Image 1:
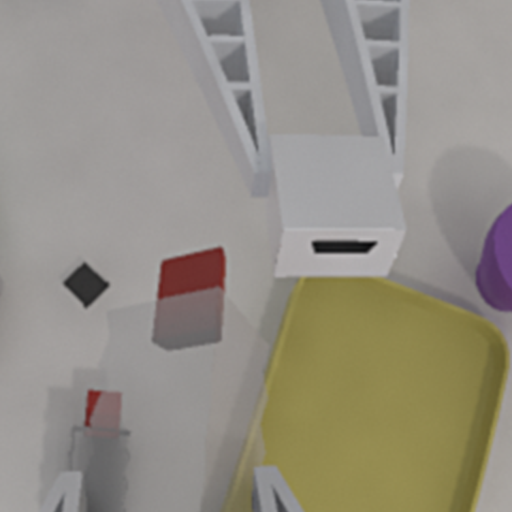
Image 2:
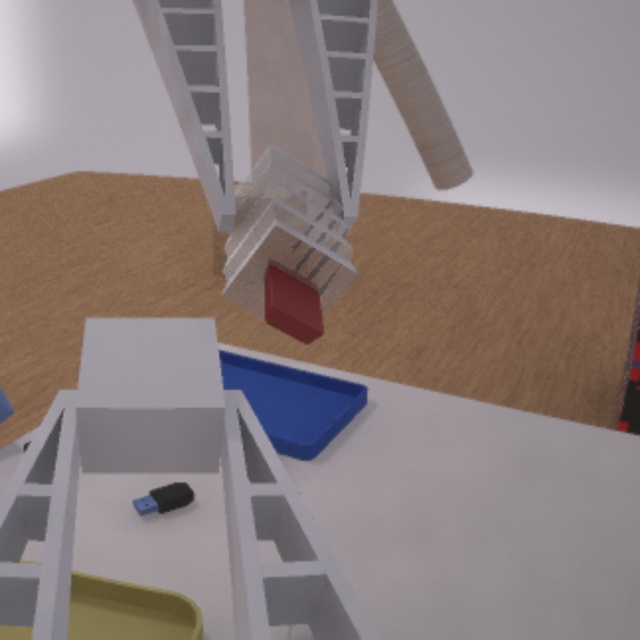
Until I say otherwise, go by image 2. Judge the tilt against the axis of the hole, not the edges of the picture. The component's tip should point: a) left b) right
b
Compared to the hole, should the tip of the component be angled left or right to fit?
Right.
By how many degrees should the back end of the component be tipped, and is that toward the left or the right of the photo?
7°, toward the left.
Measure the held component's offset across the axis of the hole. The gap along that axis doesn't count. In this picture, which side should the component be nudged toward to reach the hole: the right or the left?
It should be nudged toward the left.
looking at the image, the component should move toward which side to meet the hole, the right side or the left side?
the left side
